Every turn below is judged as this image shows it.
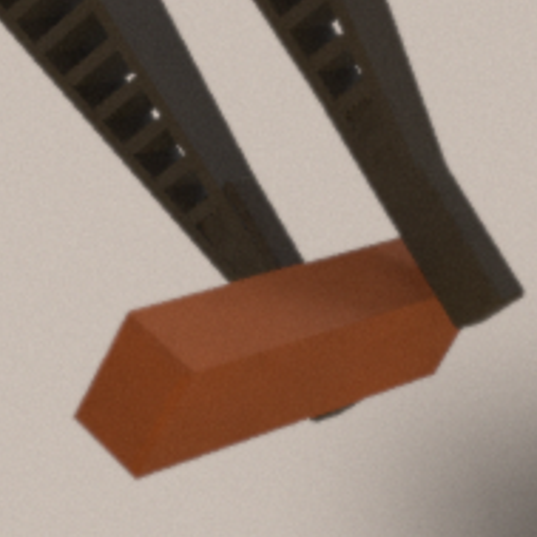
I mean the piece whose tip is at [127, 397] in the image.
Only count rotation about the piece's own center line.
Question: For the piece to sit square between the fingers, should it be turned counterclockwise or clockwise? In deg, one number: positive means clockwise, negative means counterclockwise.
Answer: 22
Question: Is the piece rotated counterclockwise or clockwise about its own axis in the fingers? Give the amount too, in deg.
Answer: Counterclockwise, 22°
